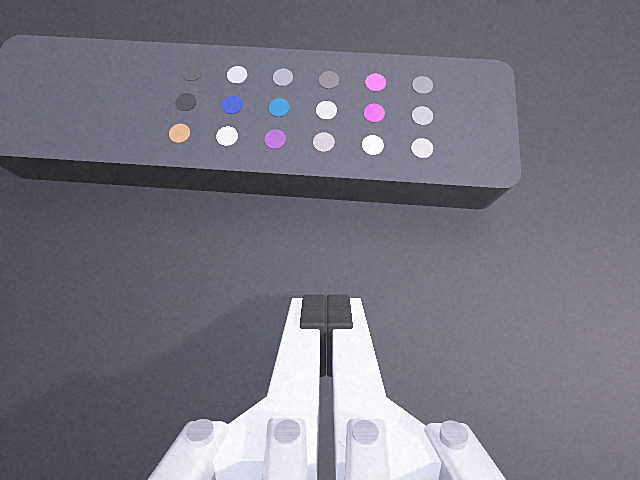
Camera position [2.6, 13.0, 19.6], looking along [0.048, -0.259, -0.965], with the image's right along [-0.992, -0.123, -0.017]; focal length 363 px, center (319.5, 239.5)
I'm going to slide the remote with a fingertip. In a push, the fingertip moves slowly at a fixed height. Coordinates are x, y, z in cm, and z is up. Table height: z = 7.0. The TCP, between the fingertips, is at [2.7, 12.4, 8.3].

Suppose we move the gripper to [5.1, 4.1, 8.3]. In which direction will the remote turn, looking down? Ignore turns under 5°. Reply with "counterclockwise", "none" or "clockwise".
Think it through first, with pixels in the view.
The push goes from [326, 319] to [286, 80].
In the view, it goes mostly up.
The center of mass is at [249, 122]. Projected to the push's height, it's at [247, 116].
The push's line passes right of the center of mass.
Pushing up, right of the center of mass, turns it counterclockwise.
Answer: counterclockwise
